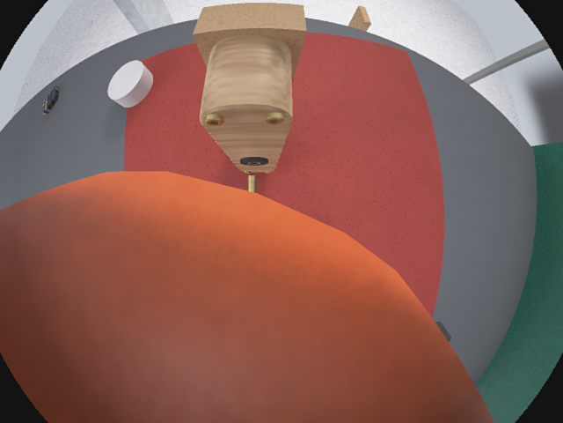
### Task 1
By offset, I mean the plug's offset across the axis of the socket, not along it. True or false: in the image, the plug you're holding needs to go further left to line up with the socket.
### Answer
False
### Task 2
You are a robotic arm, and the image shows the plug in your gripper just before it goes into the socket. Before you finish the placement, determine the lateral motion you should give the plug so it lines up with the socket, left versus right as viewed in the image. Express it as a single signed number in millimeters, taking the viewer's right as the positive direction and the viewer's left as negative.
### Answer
+1.2 mm
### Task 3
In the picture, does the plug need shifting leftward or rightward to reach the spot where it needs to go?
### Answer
It needs shifting rightward.
